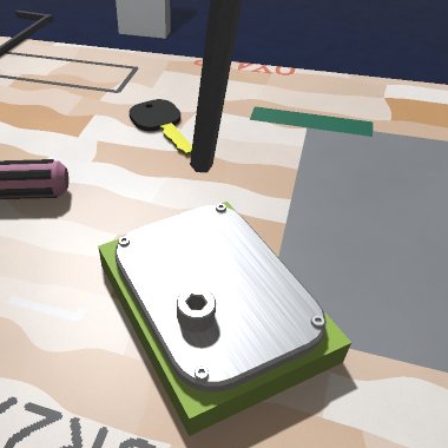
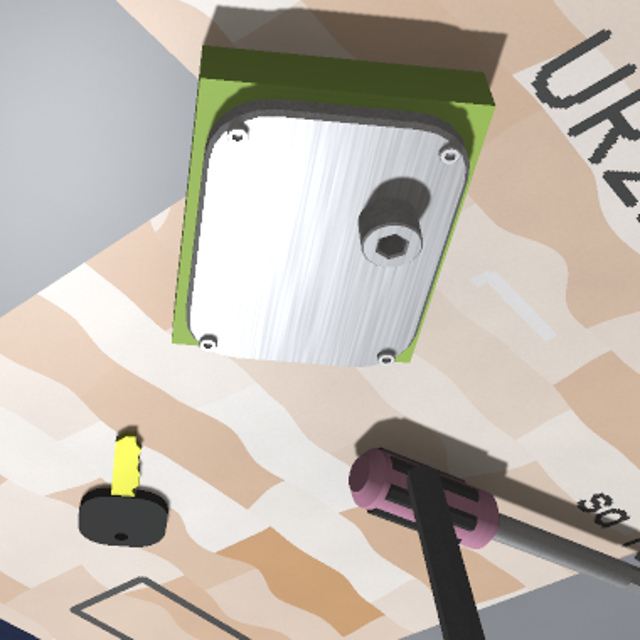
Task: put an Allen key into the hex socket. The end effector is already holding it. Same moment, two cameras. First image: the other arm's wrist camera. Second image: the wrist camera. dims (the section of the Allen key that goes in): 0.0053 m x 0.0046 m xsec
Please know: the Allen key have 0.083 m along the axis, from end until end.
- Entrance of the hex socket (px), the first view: [196, 301]
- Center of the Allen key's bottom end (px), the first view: [201, 165]
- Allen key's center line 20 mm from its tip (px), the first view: [211, 95]
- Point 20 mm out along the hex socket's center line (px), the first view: [197, 255]
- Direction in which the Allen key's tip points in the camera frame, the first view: [-0.03, 0.58, 0.82]
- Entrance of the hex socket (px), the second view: [392, 246]
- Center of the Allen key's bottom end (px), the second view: [421, 475]
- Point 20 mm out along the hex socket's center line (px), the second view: [406, 326]
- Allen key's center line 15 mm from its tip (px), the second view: [442, 557]
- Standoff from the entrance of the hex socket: 48.3 mm
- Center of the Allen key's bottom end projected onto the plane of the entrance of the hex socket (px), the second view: [385, 251]
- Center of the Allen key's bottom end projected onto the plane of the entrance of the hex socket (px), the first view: [197, 296]
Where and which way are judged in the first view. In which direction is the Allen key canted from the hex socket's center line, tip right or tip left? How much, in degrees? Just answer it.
5° left
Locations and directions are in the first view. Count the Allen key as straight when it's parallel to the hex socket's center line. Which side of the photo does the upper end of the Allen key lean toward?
The right.
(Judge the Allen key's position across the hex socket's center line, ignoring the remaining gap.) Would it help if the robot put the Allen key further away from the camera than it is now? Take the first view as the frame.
No
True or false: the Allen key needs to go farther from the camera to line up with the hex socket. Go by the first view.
False
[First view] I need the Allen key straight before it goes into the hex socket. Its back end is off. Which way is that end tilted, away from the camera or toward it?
Toward the camera.
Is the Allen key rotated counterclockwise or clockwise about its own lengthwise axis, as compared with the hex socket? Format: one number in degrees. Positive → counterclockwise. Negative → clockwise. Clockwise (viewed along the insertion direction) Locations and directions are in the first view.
5
